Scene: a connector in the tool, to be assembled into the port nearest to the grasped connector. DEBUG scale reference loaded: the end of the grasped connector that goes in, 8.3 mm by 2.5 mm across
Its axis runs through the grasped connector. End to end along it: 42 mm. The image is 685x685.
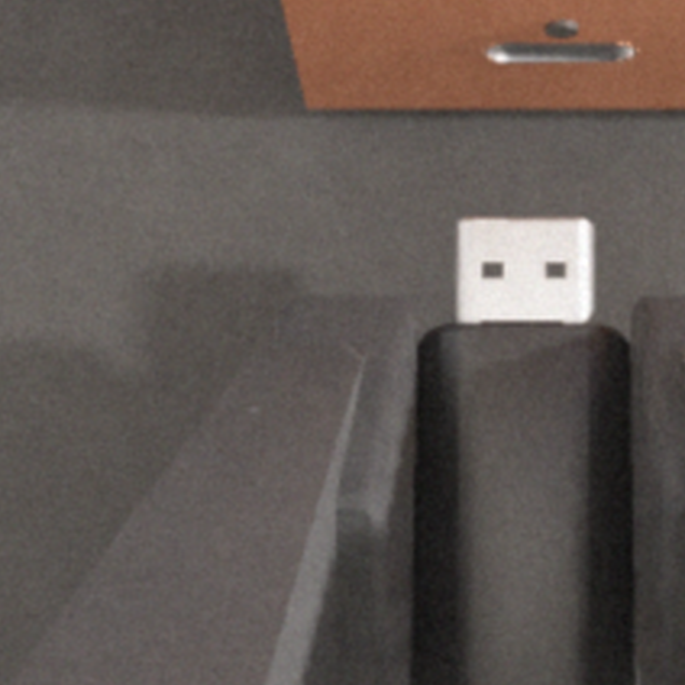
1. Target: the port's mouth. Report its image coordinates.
[560, 52]
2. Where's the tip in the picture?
[523, 222]
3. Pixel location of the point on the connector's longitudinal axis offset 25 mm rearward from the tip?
[523, 654]
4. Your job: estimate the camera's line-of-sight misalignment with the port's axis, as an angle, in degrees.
69°
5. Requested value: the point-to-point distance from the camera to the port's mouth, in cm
15.5 cm
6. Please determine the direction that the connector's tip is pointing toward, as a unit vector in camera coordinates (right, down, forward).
[0.00, -0.92, 0.38]
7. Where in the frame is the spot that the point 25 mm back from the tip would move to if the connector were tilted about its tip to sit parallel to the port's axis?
[523, 654]
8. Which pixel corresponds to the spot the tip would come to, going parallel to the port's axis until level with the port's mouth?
[523, 53]
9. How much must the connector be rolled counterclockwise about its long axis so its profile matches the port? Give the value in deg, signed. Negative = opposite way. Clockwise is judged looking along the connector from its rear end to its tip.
0
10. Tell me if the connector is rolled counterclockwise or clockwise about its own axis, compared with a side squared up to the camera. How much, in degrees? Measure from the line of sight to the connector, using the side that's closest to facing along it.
0°
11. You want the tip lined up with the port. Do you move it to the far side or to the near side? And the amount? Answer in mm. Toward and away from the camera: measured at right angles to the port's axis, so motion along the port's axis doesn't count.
0 mm
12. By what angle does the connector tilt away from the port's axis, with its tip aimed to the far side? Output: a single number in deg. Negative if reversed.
0
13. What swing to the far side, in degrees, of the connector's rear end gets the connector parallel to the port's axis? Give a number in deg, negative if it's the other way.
0
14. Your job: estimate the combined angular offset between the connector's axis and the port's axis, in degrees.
0°
